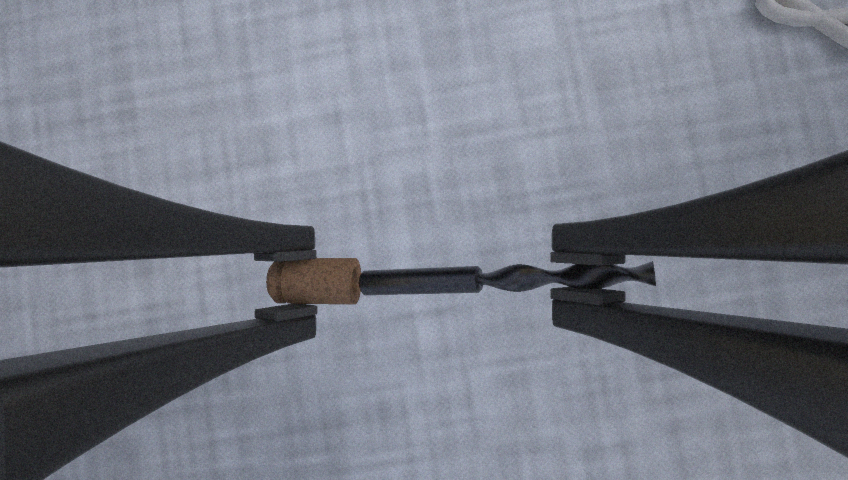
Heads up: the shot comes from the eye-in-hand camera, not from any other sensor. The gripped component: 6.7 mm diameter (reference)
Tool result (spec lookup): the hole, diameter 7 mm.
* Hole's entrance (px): [355, 281]
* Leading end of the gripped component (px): [363, 282]
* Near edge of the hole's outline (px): [352, 281]
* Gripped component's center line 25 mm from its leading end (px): [452, 280]
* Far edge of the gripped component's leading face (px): [367, 282]
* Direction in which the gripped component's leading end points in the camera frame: [-0.94, 0.06, 0.33]
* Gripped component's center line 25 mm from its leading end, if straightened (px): [455, 283]
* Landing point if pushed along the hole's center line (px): [351, 282]
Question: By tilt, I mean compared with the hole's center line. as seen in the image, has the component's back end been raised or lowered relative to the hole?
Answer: it's been raised.
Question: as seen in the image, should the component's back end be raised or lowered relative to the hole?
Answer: it should be lowered.
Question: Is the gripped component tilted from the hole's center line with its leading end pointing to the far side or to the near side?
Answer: Far side
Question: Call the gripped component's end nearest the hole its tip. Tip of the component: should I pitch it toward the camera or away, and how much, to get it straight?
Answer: Toward, 11°
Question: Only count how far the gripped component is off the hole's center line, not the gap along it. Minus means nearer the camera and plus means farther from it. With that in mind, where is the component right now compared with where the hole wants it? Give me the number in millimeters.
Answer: -3.9 mm
